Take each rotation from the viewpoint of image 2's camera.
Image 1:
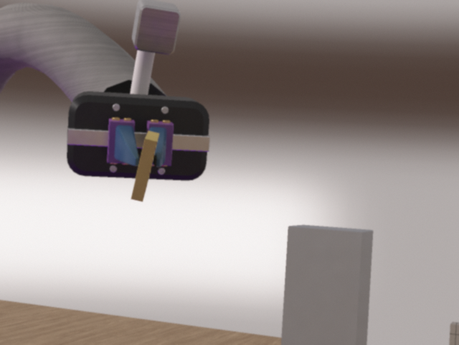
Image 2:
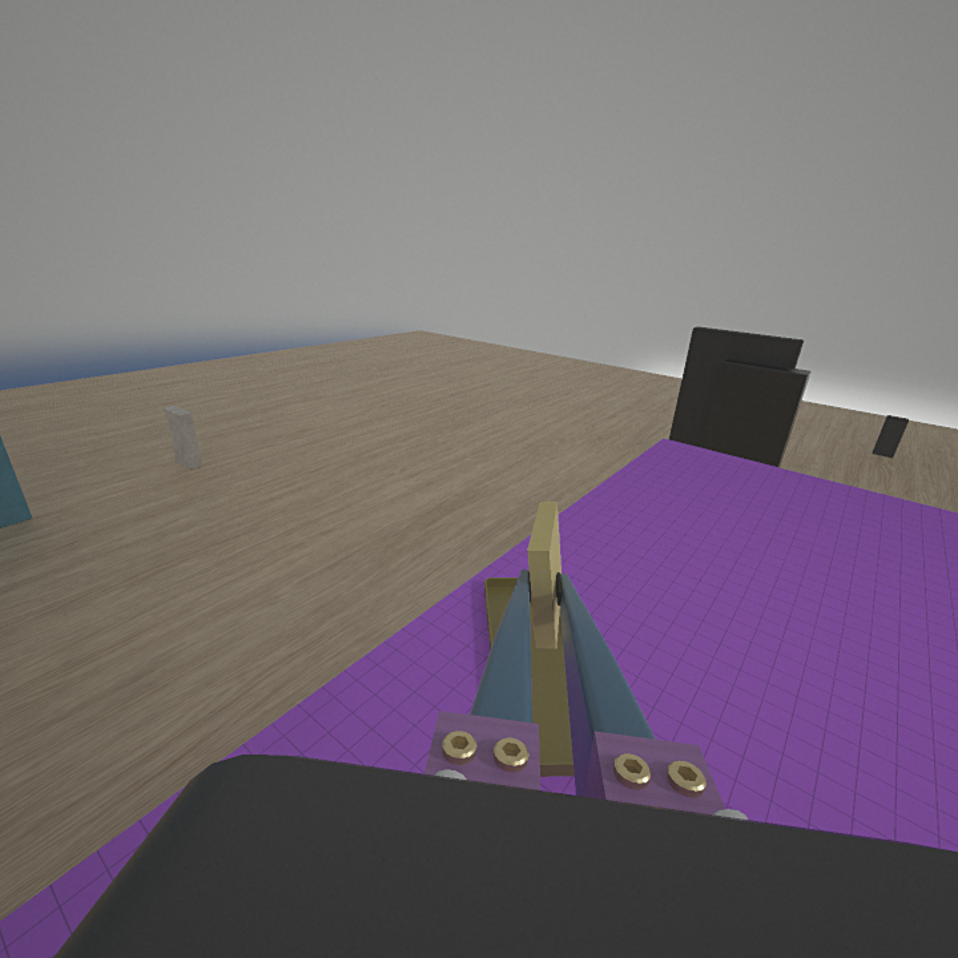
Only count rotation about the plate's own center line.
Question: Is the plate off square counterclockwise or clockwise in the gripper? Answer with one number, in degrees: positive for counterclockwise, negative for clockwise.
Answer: 10.0
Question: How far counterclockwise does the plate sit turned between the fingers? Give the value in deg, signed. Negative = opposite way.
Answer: 10.0
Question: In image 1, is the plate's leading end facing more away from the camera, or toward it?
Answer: Toward
